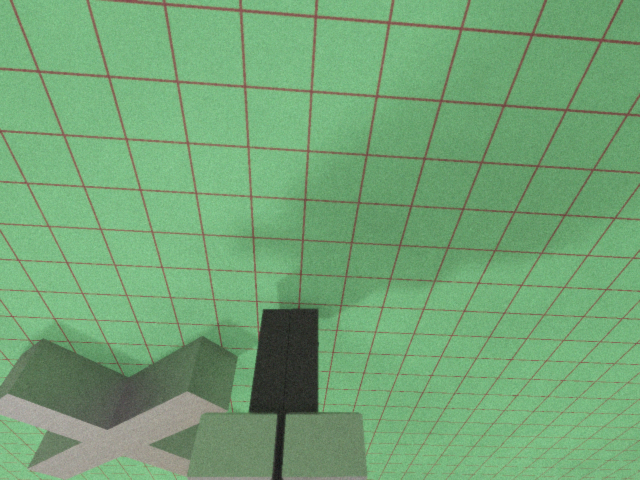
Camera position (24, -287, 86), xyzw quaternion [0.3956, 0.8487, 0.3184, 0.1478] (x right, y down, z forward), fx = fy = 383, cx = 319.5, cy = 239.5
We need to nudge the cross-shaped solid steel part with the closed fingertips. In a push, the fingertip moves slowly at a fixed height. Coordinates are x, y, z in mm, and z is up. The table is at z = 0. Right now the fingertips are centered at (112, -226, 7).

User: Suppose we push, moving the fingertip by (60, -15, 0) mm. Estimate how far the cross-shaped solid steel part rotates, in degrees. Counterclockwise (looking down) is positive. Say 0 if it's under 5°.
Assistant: 0
